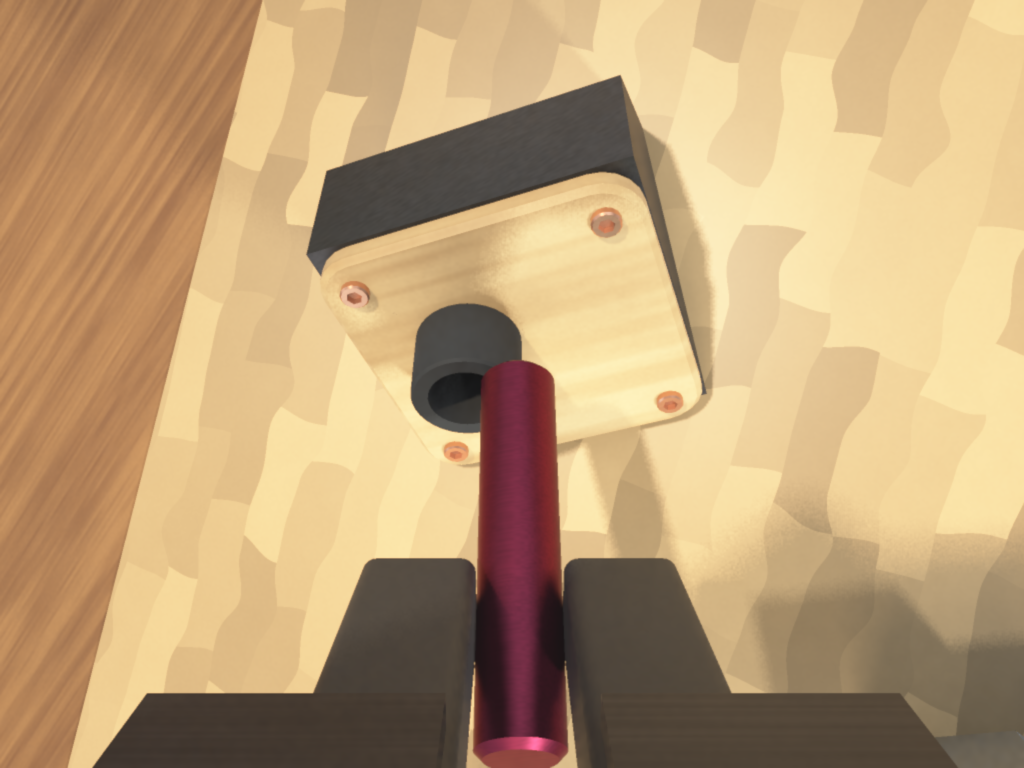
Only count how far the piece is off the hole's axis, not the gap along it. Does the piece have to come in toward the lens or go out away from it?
out
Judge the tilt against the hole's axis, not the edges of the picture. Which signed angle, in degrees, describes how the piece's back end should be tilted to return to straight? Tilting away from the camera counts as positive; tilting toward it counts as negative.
-6°
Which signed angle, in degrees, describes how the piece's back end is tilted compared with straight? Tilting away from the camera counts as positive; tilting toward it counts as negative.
+6°
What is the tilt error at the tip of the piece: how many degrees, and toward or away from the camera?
6° toward the camera
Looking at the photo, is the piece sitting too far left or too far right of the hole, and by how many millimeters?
Too far right, 7.2 mm
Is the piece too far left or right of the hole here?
right
